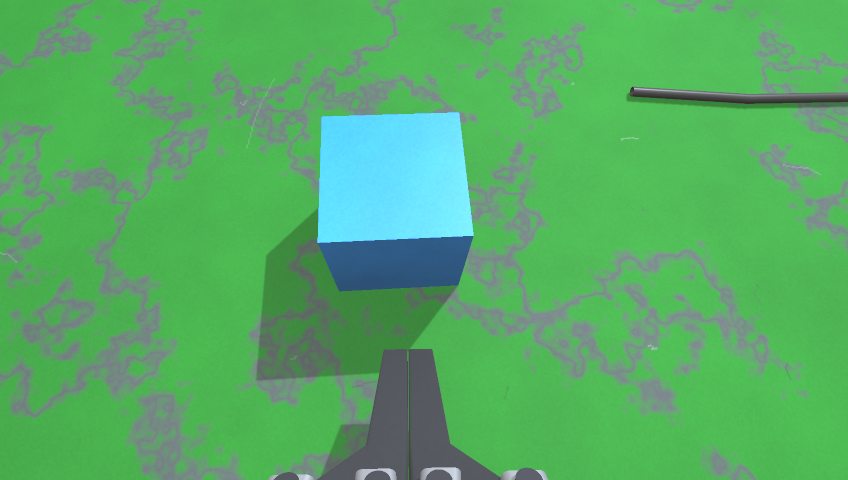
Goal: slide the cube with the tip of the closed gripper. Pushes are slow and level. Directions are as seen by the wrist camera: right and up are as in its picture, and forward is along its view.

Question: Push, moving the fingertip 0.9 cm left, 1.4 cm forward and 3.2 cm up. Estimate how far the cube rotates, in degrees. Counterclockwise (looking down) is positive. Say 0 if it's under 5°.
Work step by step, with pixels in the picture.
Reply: The push goes from (408, 385) to (376, 257).
In the picture, it goes mostly up.
The center of mass is at (395, 207). Projected to the push's height, it's at (395, 214).
The push's line passes left of the center of mass.
Pushing up, left of the center of mass, turns it clockwise.
Answer: -6

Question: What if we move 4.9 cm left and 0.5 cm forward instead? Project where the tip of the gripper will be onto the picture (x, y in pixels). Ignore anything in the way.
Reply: (225, 378)

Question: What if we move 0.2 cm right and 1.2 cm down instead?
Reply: (416, 433)
